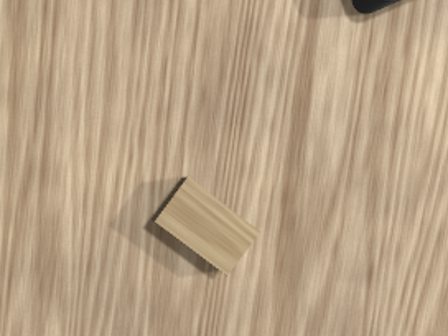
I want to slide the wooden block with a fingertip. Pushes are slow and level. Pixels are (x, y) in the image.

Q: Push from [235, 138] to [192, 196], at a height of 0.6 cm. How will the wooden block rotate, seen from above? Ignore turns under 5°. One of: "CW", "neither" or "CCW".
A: CCW
